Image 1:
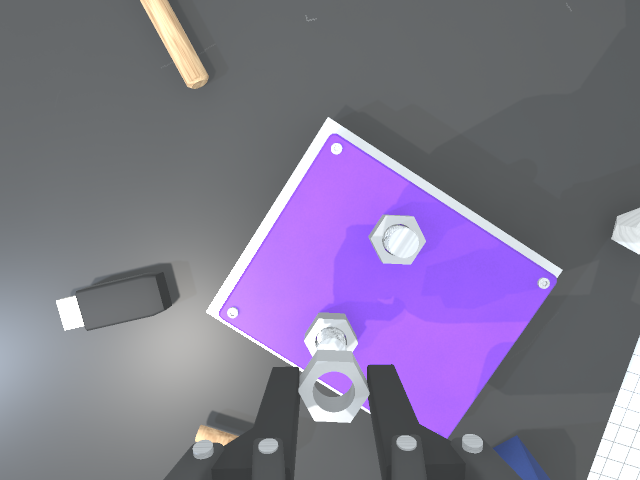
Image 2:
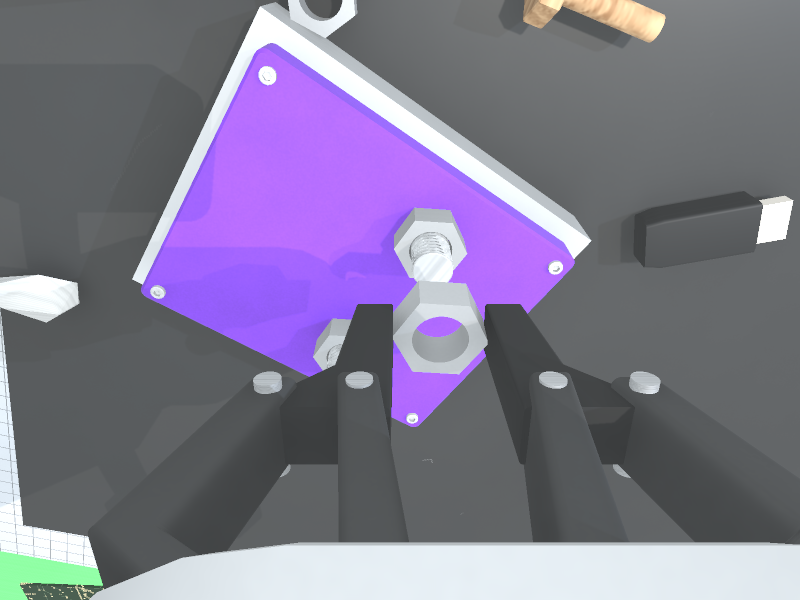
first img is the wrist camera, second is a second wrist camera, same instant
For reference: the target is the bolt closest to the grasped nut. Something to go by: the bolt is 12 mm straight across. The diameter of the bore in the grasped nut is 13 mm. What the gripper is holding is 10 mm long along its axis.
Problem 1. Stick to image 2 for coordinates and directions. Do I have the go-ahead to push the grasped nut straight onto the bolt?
Yes. It's lined up and straight, so guide it straight on.
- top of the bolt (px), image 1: (331, 352)
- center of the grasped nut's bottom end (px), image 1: (333, 378)
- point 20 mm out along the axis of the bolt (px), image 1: (332, 373)
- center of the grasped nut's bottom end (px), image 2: (437, 315)
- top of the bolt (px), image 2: (432, 271)
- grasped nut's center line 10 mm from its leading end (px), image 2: (440, 339)
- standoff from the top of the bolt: 22.7 mm
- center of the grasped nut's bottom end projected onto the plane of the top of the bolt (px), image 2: (432, 270)
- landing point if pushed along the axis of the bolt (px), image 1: (331, 353)
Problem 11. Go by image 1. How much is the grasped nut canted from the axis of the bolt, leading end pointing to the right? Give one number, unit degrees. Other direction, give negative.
0
